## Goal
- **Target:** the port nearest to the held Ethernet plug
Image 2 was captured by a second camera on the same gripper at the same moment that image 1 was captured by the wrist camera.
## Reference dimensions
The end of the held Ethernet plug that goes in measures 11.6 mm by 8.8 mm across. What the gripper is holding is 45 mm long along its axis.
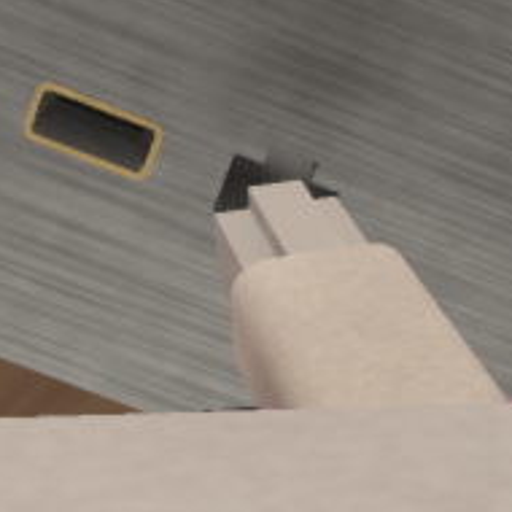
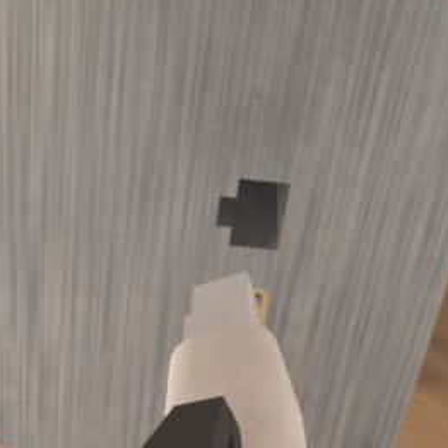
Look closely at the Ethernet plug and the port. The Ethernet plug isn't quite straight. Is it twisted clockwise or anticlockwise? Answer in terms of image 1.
anticlockwise
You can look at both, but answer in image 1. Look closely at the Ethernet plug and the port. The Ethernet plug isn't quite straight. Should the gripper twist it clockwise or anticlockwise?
clockwise
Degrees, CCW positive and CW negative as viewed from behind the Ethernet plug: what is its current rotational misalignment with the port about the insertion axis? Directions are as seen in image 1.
24.4°
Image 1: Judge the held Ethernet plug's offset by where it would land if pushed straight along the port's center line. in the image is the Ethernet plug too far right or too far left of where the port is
too far right
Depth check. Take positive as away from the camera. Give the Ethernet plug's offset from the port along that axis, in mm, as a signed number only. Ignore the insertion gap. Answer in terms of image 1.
-2.9
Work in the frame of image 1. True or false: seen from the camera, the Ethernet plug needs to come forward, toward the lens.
False
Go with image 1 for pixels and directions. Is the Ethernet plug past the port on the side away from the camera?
No
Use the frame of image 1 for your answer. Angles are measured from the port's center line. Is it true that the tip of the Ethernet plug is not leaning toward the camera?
No
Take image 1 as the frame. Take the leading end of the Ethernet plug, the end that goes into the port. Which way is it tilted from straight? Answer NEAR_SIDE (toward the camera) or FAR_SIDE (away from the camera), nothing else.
NEAR_SIDE
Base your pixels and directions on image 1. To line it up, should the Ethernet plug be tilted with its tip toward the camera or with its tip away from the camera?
Tilt it 3.6° with its tip away from the camera.
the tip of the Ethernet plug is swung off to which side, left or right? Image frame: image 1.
left
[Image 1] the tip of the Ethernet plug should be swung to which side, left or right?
right
